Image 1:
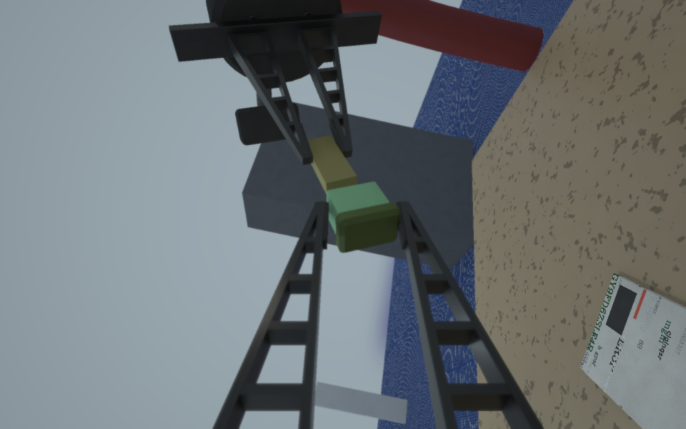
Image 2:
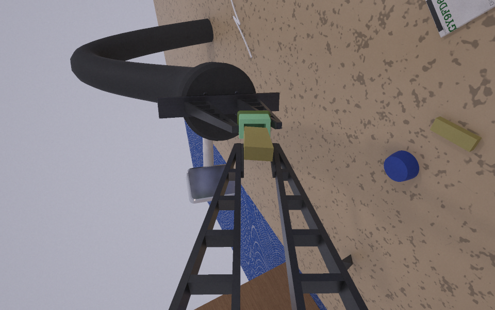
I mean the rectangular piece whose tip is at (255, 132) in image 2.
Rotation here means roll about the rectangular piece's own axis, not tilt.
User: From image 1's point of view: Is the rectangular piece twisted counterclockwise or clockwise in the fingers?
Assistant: Counterclockwise
